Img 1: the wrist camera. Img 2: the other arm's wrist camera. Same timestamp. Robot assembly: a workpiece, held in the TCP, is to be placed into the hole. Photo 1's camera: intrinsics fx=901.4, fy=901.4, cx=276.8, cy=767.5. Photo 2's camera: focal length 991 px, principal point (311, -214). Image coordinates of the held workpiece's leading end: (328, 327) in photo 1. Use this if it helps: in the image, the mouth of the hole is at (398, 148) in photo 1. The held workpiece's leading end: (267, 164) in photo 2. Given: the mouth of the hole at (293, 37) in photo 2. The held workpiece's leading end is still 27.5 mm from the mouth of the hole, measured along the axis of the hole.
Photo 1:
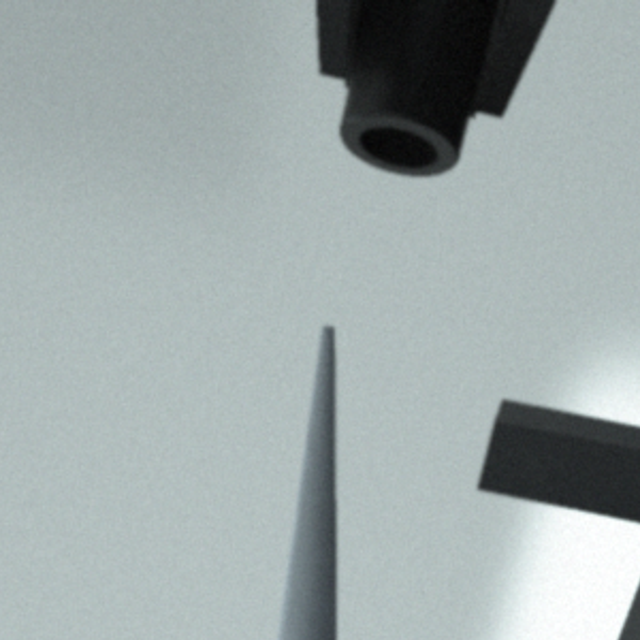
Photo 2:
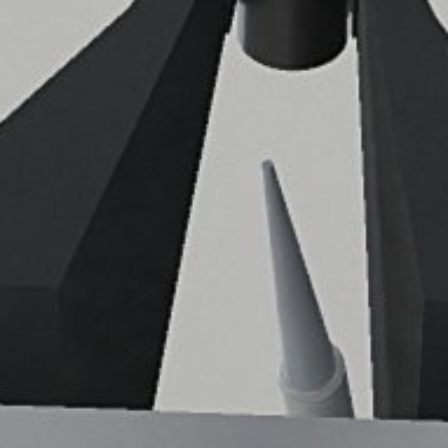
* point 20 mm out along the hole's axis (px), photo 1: (365, 286)
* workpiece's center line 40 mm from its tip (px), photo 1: (311, 583)
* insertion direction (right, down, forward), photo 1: [0.23, -0.95, -0.22]
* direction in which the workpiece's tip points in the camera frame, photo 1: [0.06, -0.97, -0.22]
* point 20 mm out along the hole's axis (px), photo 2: (291, 127)
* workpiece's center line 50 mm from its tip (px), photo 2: (307, 354)
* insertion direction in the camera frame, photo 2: [0.02, -0.92, -0.39]
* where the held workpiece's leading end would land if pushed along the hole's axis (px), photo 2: (268, 41)
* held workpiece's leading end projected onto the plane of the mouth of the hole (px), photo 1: (371, 137)
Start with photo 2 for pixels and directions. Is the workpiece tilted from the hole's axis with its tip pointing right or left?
left
